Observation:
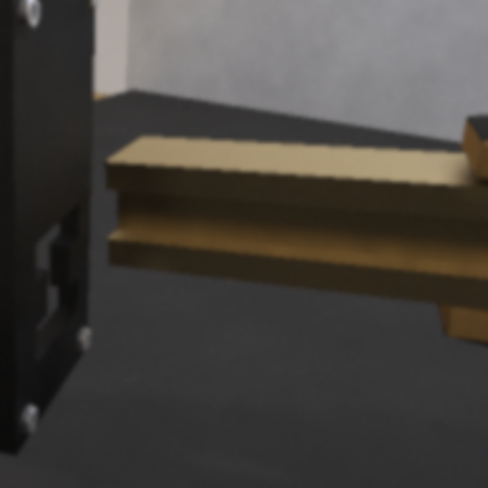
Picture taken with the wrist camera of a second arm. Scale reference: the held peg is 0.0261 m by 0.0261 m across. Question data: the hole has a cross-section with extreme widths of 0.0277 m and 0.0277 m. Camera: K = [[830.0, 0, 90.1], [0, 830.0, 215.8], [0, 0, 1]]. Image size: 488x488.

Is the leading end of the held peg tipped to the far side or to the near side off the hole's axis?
Far side
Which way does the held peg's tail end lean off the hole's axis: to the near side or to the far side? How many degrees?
Near side, 6.8°
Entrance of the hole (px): (58, 279)
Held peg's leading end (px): (126, 198)
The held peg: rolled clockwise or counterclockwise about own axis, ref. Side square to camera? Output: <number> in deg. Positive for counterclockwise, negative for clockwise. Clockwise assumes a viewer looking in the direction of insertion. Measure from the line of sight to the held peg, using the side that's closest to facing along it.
18.4
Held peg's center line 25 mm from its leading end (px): (223, 206)
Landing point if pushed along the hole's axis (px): (101, 195)
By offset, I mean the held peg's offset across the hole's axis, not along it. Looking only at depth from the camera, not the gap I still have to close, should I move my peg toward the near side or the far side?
Toward the near side.
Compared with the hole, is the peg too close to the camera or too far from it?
Too far
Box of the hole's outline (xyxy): [36, 205, 79, 357]
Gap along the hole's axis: 6.4 mm
